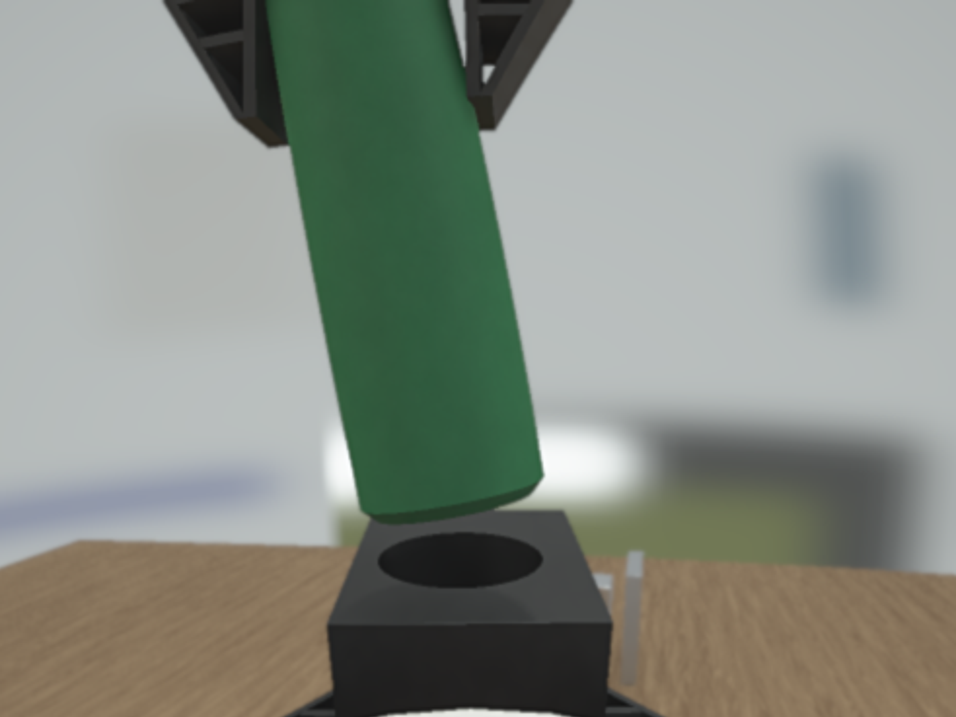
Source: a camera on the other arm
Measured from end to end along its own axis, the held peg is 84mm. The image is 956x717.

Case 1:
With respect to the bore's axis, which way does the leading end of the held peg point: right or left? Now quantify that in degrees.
right, 10 degrees
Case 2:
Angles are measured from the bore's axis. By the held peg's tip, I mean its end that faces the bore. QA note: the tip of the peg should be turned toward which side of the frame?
Left
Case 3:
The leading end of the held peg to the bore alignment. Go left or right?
right
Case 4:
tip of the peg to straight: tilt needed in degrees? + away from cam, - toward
+7°
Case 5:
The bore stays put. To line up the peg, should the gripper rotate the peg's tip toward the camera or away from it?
Rotate the tip 7° away from the camera.
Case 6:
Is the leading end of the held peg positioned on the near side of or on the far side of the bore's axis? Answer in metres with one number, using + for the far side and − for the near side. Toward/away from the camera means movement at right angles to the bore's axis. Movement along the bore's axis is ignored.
-0.014
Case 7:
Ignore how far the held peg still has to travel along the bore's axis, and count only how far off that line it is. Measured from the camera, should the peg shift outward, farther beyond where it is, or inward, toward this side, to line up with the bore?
Outward
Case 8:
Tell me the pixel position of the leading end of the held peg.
(454,504)
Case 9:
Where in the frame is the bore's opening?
(460,557)
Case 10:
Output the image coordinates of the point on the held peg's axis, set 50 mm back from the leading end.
(389,163)
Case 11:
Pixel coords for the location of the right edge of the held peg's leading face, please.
(532,490)
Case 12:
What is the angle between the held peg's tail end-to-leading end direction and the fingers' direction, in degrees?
10 degrees
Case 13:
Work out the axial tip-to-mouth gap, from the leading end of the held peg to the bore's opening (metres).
0.013 m
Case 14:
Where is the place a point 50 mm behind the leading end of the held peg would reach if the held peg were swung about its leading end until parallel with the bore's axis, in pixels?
(448,146)
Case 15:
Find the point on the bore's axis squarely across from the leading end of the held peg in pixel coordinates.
(458,481)
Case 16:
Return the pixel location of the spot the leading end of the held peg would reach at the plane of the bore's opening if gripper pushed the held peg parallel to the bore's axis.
(456,589)
